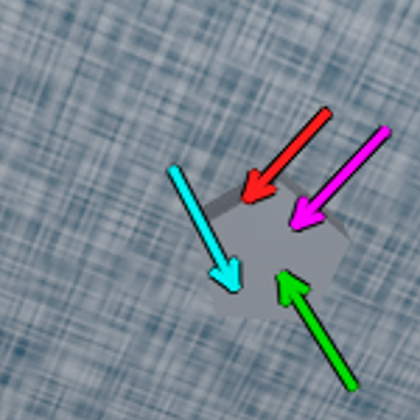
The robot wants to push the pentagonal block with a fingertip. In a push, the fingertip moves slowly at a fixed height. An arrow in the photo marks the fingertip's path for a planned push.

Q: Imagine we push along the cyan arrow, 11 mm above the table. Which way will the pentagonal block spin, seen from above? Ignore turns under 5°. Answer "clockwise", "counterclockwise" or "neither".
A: counterclockwise
